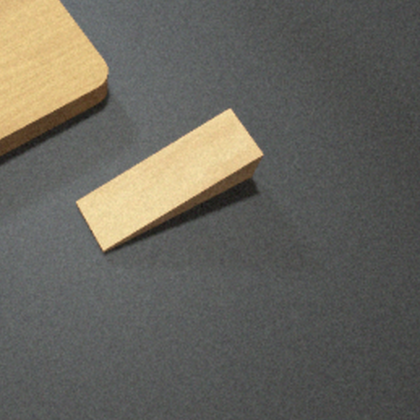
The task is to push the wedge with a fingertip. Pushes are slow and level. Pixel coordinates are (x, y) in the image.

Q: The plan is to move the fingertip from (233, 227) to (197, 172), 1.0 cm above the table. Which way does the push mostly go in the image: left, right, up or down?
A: up

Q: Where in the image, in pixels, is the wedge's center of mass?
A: (185, 173)

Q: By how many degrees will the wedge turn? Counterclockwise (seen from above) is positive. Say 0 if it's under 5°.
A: 22
